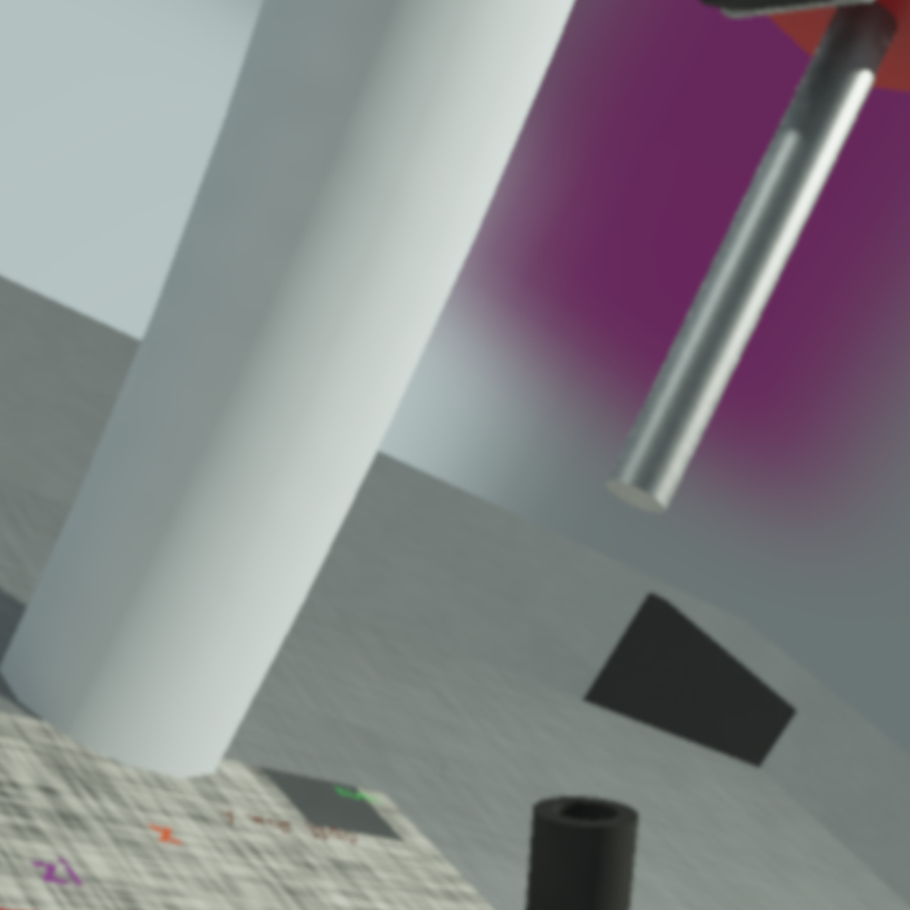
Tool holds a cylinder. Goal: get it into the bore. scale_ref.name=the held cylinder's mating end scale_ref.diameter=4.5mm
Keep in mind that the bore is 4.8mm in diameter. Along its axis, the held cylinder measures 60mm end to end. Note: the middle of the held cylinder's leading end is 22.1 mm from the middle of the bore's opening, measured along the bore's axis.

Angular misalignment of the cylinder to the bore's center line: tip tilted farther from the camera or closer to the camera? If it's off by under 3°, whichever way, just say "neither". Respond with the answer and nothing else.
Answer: closer
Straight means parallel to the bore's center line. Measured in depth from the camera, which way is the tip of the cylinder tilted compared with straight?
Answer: Toward the camera
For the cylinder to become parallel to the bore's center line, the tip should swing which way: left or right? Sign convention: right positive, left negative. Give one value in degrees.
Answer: 20.7
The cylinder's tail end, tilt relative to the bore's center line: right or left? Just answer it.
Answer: right
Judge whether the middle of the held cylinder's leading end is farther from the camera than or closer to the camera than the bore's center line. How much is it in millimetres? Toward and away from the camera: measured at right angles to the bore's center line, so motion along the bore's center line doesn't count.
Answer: 2.6 mm farther
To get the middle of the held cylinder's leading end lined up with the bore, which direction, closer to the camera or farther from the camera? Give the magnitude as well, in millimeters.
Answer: 2.6 mm closer
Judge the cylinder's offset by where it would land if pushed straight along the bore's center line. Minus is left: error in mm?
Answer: 1.6 mm
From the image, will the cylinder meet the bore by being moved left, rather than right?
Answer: Yes
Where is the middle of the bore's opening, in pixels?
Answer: [585, 810]
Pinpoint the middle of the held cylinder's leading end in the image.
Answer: [635, 496]
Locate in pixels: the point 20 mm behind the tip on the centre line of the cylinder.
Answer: [760, 239]
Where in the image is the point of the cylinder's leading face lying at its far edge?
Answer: [630, 503]
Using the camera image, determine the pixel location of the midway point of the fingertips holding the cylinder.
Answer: [909, 34]
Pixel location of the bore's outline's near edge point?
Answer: [584, 820]
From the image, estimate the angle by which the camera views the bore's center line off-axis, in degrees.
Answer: 73.8
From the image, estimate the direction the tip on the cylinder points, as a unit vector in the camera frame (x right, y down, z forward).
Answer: [-0.44, 0.90, -0.02]
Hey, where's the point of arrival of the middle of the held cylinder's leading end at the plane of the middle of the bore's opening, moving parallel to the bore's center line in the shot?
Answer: [608, 802]
